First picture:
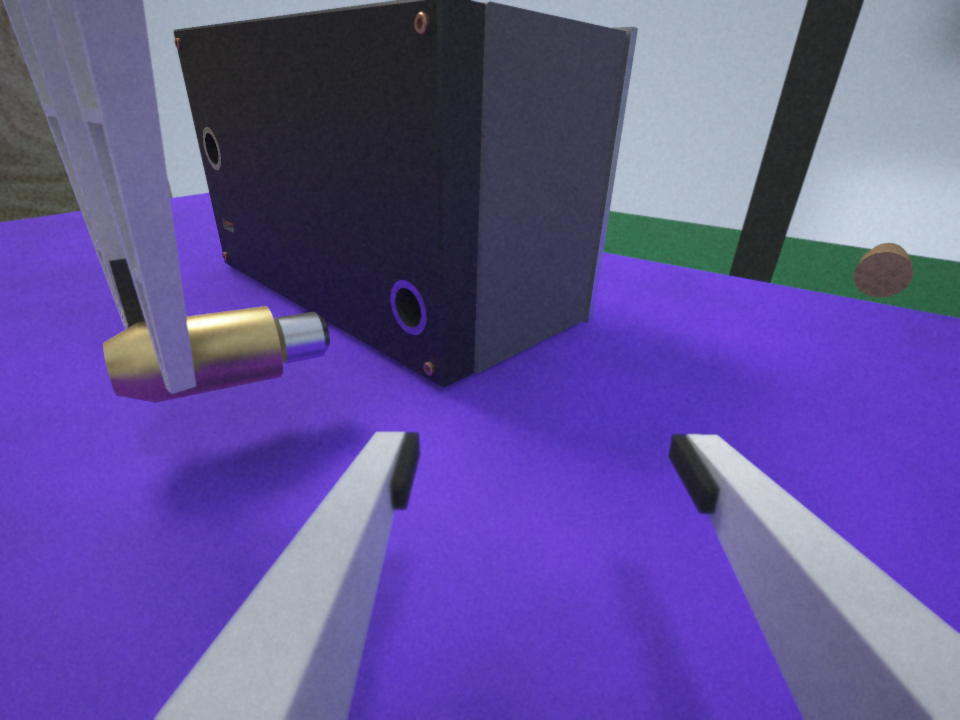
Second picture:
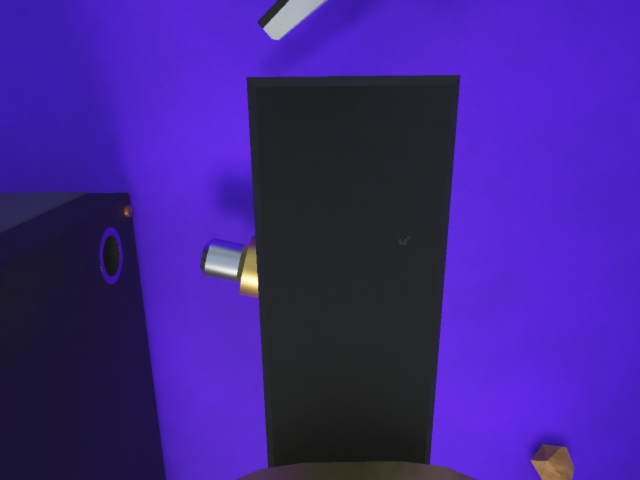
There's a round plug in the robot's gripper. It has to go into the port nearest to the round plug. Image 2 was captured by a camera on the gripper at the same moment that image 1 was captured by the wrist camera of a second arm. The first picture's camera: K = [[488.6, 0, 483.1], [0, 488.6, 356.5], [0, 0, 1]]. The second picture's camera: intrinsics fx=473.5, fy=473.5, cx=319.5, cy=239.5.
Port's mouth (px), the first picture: (408, 307)
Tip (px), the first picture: (324, 333)
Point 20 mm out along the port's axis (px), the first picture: (354, 325)
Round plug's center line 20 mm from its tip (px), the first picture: (249, 345)
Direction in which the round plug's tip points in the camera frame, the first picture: [0.83, -0.19, 0.52]
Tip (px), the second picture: (204, 256)
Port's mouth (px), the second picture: (111, 255)
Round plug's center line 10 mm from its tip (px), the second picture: (234, 262)
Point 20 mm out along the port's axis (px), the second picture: (174, 254)
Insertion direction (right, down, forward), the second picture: [-1.00, 0.02, -0.04]
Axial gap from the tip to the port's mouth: 29.4 mm
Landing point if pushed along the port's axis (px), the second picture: (111, 258)
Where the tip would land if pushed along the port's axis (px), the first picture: (406, 306)
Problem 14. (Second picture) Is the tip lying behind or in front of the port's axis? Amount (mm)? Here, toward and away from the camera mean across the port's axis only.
0.1 mm behind
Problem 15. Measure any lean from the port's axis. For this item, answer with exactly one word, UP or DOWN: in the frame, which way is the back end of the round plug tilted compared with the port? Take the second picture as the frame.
DOWN
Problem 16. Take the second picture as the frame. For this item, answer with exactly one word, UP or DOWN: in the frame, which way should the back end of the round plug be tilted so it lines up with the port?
UP
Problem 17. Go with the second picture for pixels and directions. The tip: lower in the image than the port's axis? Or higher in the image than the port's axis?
Lower
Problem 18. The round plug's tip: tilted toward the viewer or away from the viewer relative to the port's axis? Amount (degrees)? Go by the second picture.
1° toward
